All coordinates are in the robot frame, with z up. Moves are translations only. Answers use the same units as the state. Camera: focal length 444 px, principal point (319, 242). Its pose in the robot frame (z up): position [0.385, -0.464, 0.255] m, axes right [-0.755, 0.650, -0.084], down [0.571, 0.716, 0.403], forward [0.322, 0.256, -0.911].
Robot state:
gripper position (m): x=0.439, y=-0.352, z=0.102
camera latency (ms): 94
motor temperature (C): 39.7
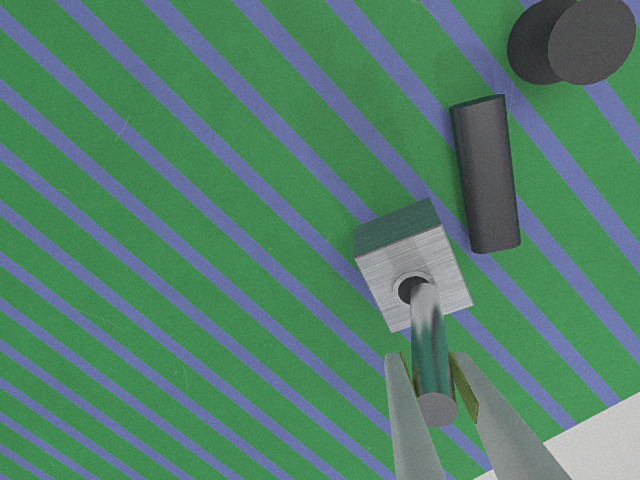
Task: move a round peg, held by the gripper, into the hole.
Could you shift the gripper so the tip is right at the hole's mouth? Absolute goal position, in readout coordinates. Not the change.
x=0.442, y=-0.356, z=0.099
